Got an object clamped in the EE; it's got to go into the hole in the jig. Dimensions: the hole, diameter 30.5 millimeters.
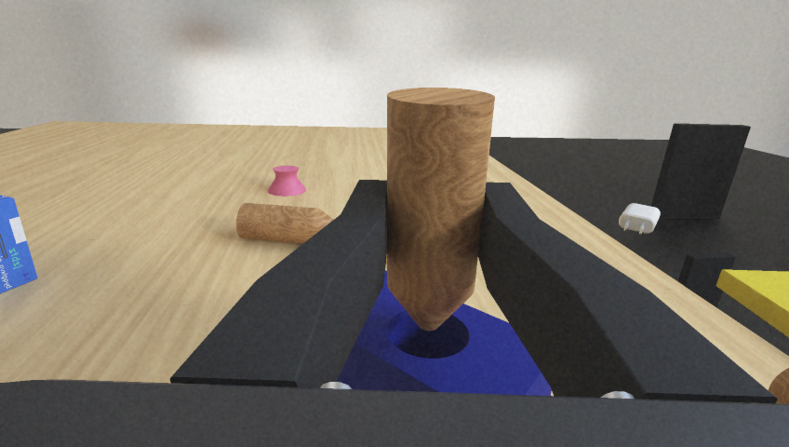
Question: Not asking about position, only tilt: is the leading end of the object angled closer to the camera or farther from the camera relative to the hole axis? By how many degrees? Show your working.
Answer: If it were straight, the object would be seen about 56° from end-on
It's seen about 51° from end-on
Its top leans 56 - 51 = 5° closer to the camera, so its leading end points farther from the camera
Answer: farther, 5 deg
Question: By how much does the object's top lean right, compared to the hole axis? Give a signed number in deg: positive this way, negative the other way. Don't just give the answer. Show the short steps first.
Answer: Leading end at [428, 323]
50 mm back along its center line: [435, 196]
If it were straight, that would be at [438, 192]
The difference has a component of 3.4 px left
At about 3.16 px/mm, that's 3.4 / 3.16 = 1.1 mm
Its top leans asin(1.1 / 50) = 1° that way, so its leading end points right
Answer: -1
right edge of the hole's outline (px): [469, 335]
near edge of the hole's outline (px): [425, 358]
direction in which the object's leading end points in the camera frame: [-0.01, 0.90, 0.43]
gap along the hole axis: 3.1 mm
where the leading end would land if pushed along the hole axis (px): [427, 331]
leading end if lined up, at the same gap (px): [428, 323]
